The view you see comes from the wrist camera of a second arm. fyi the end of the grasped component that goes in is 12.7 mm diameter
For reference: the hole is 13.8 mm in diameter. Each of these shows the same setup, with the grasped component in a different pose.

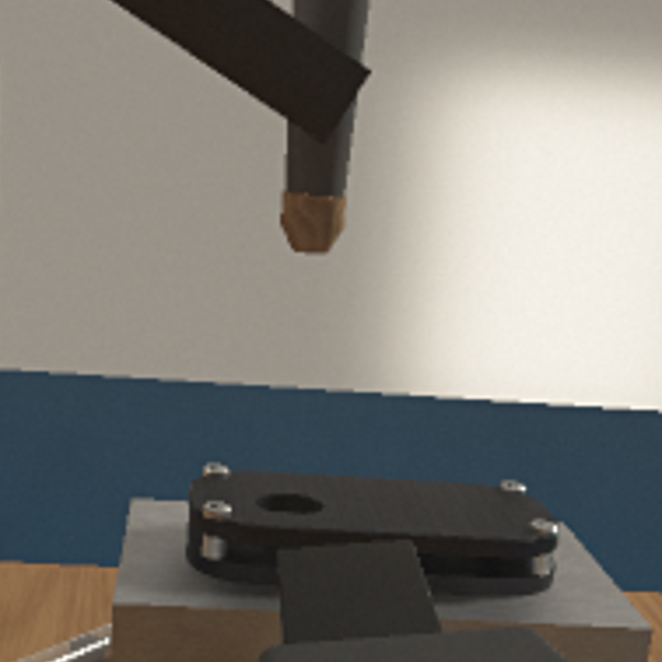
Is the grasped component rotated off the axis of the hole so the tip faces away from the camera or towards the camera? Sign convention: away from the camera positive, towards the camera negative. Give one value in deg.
0
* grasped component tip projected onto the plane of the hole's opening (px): (289, 503)
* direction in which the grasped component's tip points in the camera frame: [-0.08, 0.97, 0.24]

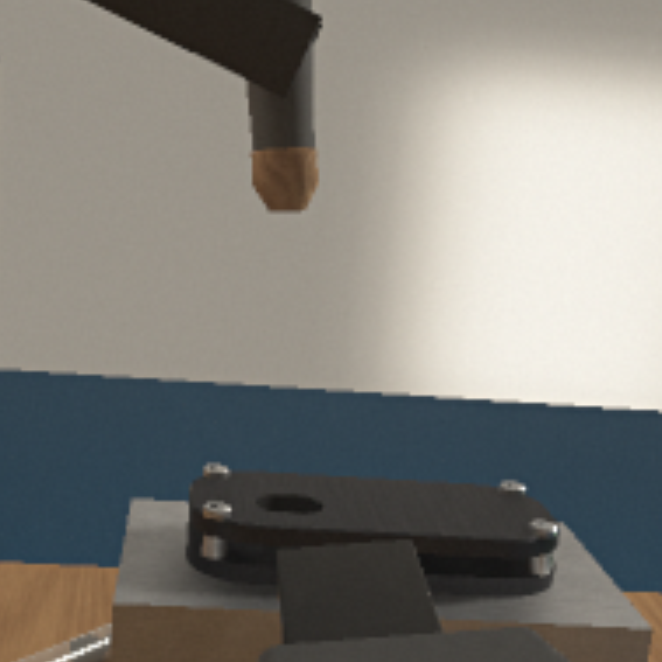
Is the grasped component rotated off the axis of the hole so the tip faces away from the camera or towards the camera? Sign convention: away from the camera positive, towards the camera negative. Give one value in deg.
-7
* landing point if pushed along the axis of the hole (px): (264, 508)
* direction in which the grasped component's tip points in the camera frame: [0.06, 0.99, 0.12]

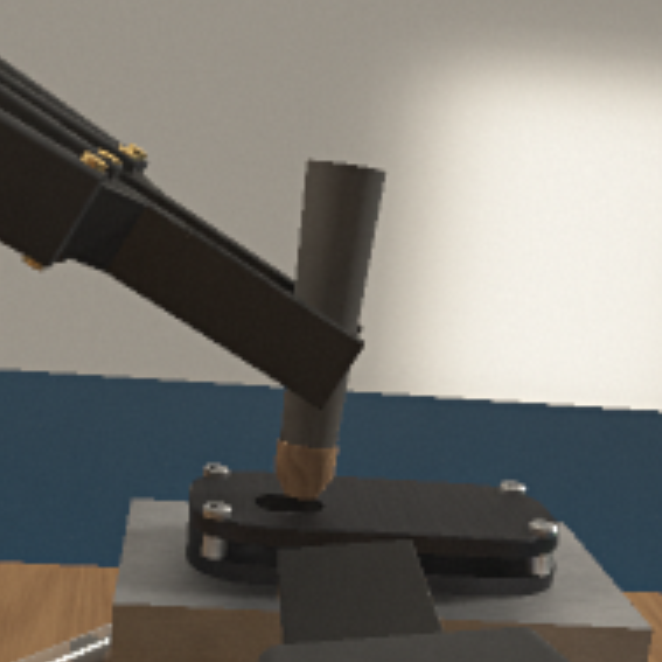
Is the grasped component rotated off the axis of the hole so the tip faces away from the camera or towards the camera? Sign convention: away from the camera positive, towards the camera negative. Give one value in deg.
-6
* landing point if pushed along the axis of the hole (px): (300, 499)
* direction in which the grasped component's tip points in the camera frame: [-0.14, 0.98, 0.15]

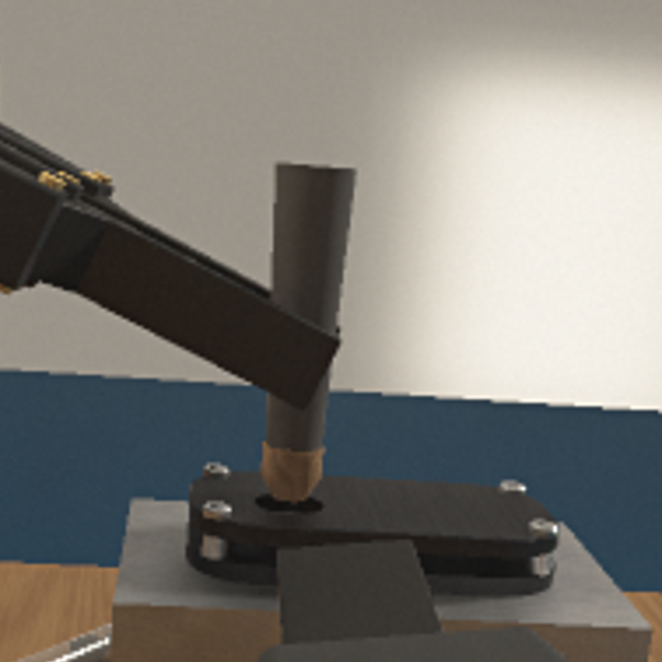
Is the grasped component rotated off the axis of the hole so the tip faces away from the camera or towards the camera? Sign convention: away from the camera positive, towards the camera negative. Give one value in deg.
-2
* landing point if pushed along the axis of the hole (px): (289, 498)
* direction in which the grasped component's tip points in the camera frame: [-0.08, 0.97, 0.21]

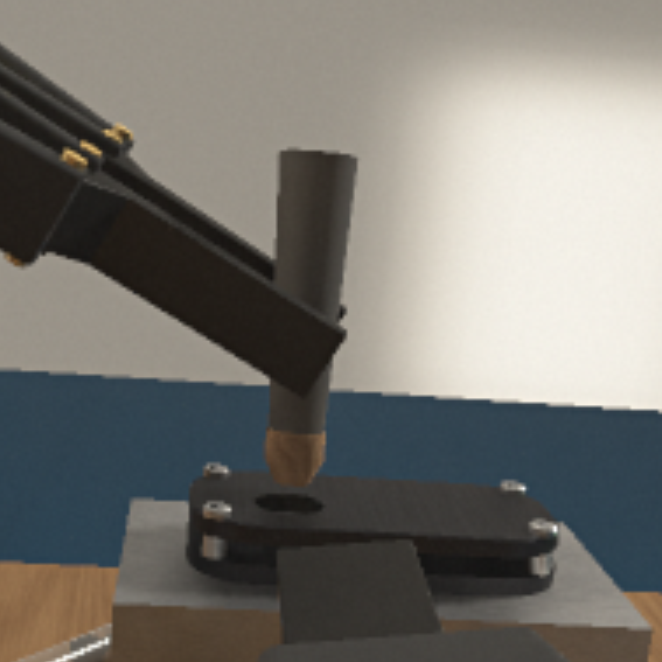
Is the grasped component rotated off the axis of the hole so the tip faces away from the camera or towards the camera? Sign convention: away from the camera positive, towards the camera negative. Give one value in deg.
-7
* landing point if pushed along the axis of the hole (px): (290, 495)
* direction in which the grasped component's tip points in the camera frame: [-0.08, 0.99, 0.12]
